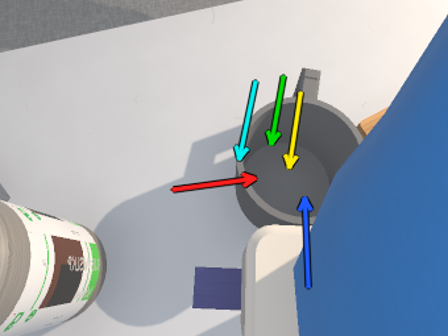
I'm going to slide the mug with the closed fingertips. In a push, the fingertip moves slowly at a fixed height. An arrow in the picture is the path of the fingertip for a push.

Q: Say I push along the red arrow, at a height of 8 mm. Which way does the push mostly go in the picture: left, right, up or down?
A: right

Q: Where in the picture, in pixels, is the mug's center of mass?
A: [291, 166]

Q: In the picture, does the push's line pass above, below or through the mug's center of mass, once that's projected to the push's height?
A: Through it

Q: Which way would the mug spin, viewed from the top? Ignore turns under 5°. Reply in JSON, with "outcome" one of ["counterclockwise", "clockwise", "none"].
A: {"outcome": "none"}
